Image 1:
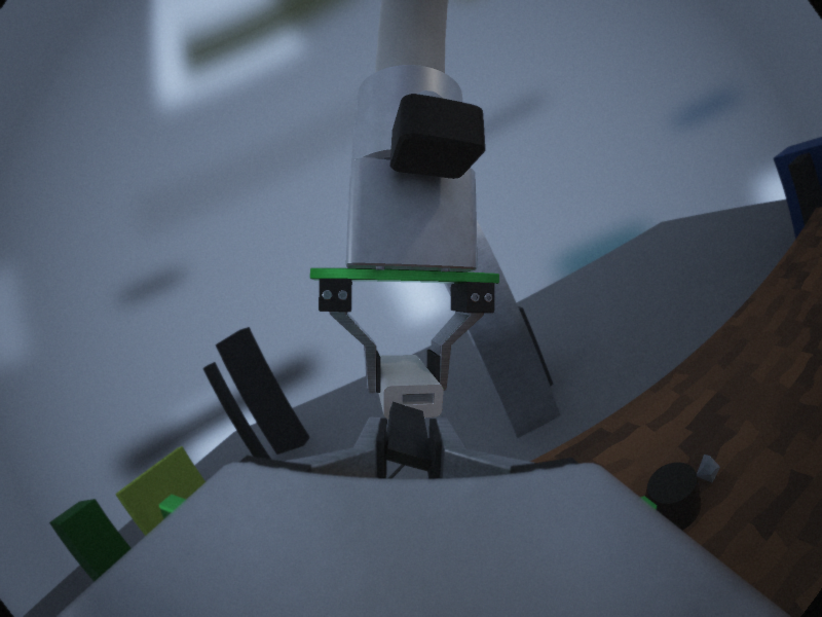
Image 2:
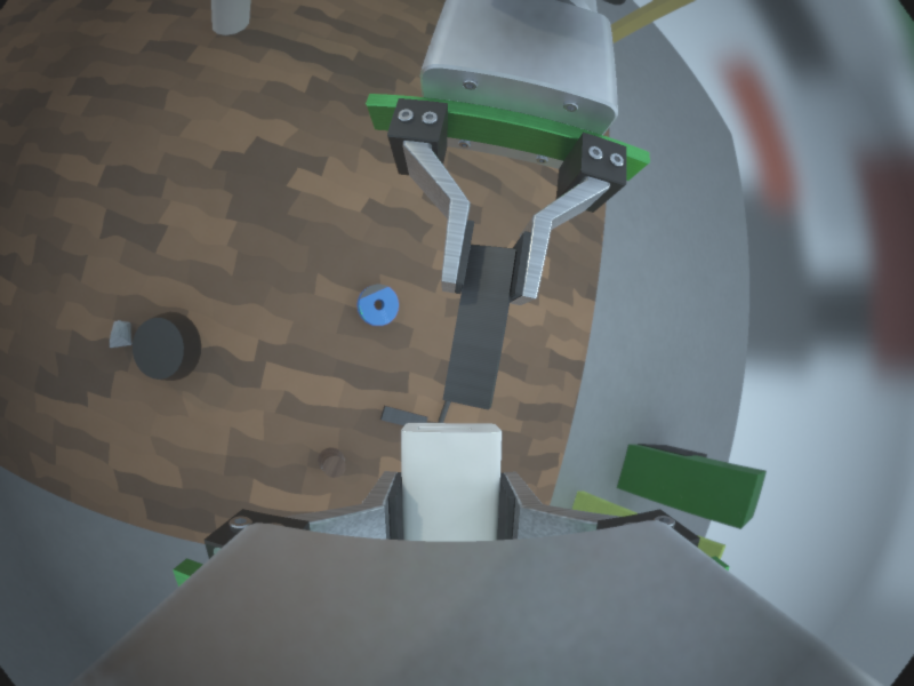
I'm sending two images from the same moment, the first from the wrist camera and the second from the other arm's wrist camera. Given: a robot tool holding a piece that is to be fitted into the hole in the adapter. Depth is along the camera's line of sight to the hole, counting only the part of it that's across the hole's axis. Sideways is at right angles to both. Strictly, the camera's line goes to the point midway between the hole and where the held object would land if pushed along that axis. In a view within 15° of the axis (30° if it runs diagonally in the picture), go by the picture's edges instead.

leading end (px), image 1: (406, 410)
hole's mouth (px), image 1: (418, 399)
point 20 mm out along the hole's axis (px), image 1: (427, 415)
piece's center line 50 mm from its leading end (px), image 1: (408, 458)
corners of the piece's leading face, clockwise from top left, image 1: (392, 401), (423, 410), (419, 419), (389, 409)
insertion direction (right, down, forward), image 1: [-0.17, -0.09, 0.98]
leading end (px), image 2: (466, 404)
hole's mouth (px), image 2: (444, 428)
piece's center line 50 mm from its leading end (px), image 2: (493, 252)
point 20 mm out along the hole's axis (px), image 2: (444, 365)
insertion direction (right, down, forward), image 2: [-0.01, 1.00, -0.10]
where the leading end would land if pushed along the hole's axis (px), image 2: (466, 427)
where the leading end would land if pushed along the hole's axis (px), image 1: (403, 404)
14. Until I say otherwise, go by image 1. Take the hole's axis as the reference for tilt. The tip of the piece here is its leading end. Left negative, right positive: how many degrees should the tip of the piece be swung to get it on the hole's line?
-6°
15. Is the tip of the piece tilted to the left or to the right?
The tip is tilted to the right.
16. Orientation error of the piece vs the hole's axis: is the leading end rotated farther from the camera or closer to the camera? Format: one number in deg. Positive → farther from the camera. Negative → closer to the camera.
+9
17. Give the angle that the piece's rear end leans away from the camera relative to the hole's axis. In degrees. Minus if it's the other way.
-9
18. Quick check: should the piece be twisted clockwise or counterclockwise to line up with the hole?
counterclockwise
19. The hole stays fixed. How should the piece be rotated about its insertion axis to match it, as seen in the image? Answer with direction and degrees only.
counterclockwise 18 degrees
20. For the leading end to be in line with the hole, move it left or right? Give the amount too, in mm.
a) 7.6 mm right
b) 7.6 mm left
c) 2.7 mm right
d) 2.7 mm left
a
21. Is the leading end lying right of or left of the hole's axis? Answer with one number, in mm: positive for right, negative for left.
-7.6
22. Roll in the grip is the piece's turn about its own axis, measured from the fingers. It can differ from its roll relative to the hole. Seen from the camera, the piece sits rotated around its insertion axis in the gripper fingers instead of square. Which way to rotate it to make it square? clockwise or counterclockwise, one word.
counterclockwise
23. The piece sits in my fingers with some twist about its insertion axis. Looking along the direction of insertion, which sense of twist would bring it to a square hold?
Counterclockwise
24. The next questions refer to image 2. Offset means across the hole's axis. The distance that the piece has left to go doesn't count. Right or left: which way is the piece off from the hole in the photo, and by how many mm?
Right, 7.2 mm
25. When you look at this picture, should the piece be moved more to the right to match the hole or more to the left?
left
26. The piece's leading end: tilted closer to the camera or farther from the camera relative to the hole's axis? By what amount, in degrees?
farther, 5 degrees
